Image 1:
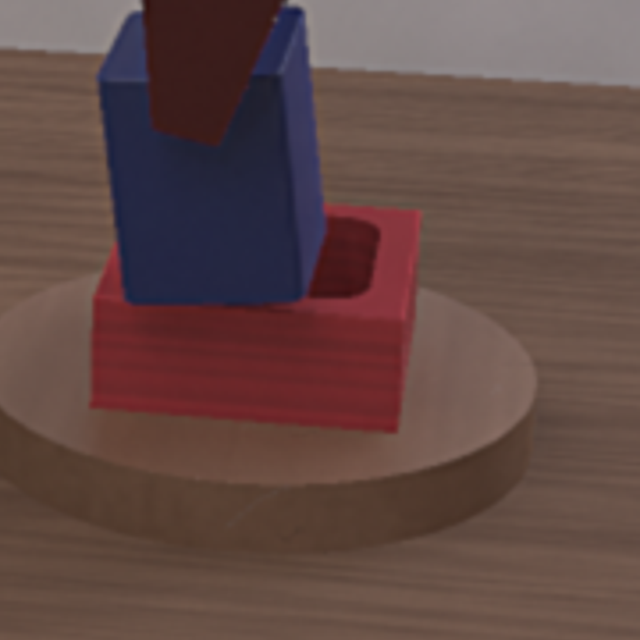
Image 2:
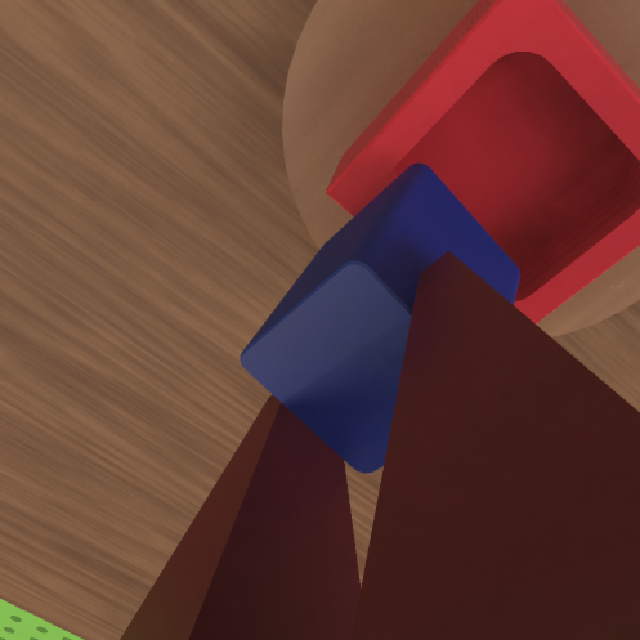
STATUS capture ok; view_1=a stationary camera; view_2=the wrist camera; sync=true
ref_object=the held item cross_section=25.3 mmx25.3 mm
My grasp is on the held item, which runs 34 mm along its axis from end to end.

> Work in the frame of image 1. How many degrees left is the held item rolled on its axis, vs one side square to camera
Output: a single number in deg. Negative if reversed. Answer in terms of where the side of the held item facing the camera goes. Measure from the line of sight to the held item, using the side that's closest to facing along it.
11.9

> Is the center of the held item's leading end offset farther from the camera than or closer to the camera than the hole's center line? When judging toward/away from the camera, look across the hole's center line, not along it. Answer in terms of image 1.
Closer

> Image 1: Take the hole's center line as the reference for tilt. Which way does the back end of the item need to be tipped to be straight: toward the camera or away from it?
The back end needs to be tipped away from the camera.

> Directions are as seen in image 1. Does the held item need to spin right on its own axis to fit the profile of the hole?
Yes

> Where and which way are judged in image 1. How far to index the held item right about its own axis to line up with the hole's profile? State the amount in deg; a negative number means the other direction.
2.9

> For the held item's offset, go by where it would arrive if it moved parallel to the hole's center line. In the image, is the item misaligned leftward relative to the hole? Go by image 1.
Yes

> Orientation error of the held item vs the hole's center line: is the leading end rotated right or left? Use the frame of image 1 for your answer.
Right

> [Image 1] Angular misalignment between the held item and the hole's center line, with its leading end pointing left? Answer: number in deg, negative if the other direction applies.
-7.5
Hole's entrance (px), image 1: [262, 251]
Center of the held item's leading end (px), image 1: [226, 264]
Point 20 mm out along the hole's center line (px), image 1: [268, 120]
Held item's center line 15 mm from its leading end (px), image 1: [215, 166]
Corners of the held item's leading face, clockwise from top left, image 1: [153, 226], [328, 223], [303, 304], [120, 306]
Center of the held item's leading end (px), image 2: [417, 263]
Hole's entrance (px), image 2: [513, 191]
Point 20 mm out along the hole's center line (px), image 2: [517, 249]
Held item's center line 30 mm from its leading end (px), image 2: [367, 364]
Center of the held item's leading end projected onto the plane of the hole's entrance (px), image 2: [420, 249]
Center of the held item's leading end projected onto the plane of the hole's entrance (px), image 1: [225, 295]

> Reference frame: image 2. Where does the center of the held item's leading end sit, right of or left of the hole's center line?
Left
